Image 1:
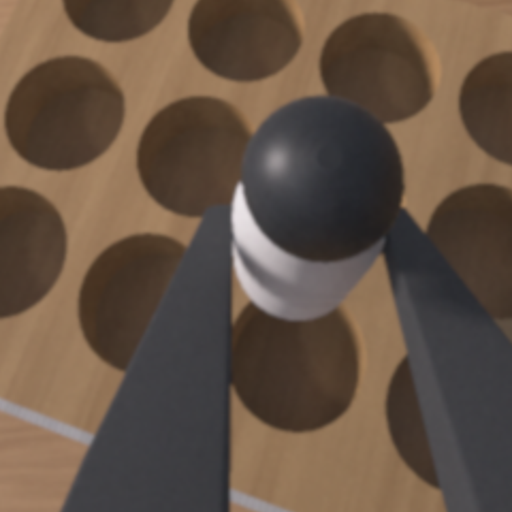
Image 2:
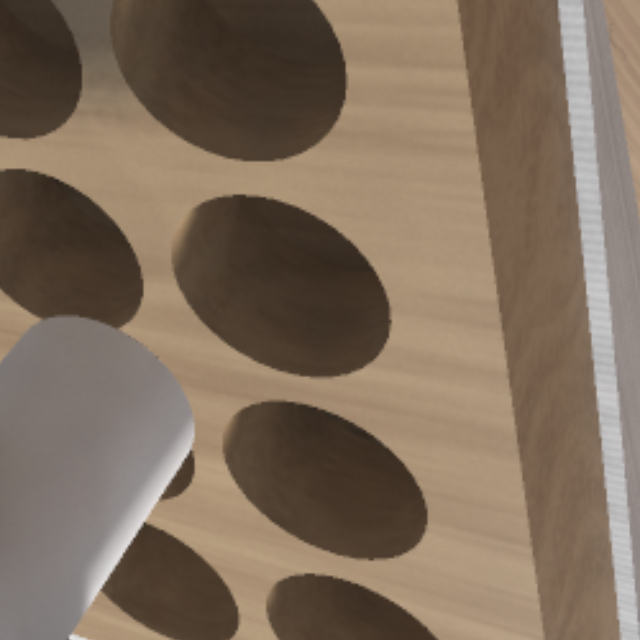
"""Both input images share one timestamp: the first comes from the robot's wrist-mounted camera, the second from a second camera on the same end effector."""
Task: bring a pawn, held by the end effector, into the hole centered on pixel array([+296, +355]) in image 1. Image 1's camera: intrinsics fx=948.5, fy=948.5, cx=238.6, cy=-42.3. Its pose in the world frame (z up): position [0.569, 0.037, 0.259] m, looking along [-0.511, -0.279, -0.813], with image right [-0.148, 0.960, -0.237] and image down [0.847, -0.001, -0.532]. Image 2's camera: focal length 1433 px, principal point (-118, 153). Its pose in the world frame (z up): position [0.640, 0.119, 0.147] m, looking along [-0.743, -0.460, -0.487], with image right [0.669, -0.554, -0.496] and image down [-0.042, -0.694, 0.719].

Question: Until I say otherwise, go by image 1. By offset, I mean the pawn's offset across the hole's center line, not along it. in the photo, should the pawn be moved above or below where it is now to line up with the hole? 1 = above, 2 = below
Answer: 2

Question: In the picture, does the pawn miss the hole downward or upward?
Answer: It misses upward in the picture.

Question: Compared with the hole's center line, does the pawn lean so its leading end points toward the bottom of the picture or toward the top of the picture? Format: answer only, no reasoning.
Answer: Up

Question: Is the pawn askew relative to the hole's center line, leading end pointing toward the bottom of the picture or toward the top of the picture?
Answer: Up

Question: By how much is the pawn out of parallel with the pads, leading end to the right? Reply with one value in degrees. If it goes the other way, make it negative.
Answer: 0
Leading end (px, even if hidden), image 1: (296, 253)
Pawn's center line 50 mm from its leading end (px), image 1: (313, 203)
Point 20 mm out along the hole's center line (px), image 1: (297, 342)
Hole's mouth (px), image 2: (276, 288)
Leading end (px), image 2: (103, 394)
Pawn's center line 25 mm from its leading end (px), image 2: (8, 523)
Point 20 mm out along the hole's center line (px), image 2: (209, 389)
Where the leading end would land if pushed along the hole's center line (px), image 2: (172, 299)
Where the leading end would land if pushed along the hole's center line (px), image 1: (295, 272)

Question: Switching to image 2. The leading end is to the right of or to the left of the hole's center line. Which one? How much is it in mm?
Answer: Left, 10.4 mm
